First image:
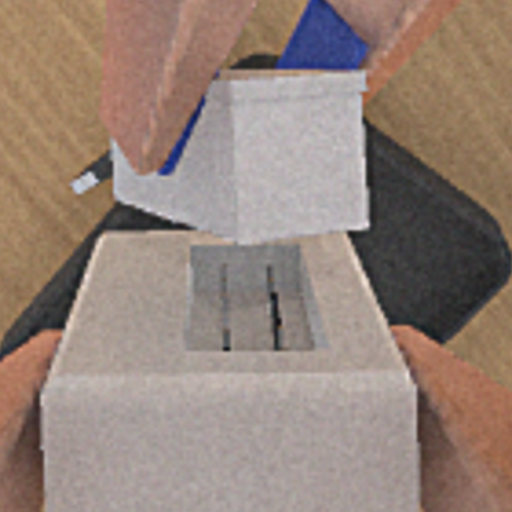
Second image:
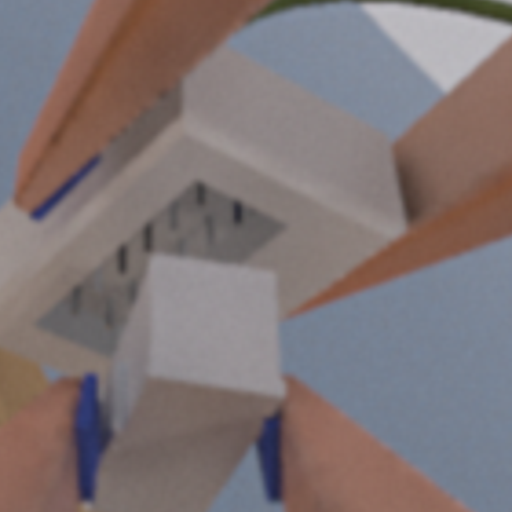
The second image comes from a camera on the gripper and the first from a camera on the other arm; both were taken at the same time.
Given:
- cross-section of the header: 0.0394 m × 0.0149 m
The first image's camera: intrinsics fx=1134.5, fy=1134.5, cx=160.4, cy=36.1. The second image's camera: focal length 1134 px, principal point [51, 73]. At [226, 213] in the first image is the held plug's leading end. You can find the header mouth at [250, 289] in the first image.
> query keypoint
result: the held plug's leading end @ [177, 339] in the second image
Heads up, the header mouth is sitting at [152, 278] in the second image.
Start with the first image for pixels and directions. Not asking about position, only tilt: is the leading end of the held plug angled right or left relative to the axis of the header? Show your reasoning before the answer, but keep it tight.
Leading end at [226, 213]
10 mm back along its center line: [221, 127]
If it were straight, that would be at [224, 128]
The difference has a component of 2.8 px left
At about 8.65 px/mm, that's 2.8 / 8.65 = 0.3 mm
Its rear end leans asin(0.3 / 10) = 2° that way, so its leading end points right
So: Right
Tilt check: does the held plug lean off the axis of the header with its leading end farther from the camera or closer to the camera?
Closer
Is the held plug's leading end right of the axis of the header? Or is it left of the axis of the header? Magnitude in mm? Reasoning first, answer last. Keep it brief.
Leading end at [226, 213], header at [250, 289]
Gap along the axis ≈ 9.9 mm
Pushed straight in, it lands at [228, 296]
Its miss has a component of 21.5 px left
Scale that way ≈ 8.51 px/mm
Offset = 21.5 / 8.51 = 2.5 mm
So: Left, 2.5 mm
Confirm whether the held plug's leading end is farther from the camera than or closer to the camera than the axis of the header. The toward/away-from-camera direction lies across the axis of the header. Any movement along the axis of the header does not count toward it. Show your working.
The first image: leading end at [226, 213], header at [250, 289]
The second image: leading end at [177, 339], header at [152, 278]
Let g be the gap along the axis, d the offset away from the first image's camera, and s the offset to the right in the first image
s ≈ -2.5 mm
In the first image it looks 8.7 mm out along the axis: 0.95 g + 0.31 d = 8.7
In the second image it looks 3.4 mm across the axis (right is positive): -0.59 d - 0.81 s = 3.4
Solving: g = 9.9 mm, d = -2.3 mm
So: Closer
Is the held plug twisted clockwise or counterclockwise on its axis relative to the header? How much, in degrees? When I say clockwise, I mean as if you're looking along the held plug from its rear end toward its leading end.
Counterclockwise, 23°
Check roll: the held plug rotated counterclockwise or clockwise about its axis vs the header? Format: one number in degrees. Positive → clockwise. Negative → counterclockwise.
-23
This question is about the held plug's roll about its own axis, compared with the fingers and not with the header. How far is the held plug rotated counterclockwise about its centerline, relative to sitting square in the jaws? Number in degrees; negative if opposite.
-14
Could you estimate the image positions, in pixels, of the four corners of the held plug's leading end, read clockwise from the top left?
[114, 200], [217, 189], [368, 229], [239, 246]
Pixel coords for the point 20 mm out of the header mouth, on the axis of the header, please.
[246, 123]
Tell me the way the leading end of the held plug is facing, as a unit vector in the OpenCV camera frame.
[0.06, 1.00, 0.00]
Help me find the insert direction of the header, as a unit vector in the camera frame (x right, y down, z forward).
[0.03, 1.00, 0.09]
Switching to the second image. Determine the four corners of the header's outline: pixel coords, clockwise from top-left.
[31, 325], [196, 179], [289, 226], [116, 361]
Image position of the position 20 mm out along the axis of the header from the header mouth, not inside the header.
[151, 409]
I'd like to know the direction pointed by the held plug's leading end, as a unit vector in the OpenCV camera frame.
[0.10, -0.74, 0.66]
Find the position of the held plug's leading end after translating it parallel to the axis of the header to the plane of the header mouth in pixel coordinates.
[177, 278]
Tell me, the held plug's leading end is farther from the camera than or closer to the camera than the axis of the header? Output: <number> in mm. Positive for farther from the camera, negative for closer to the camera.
-0.3
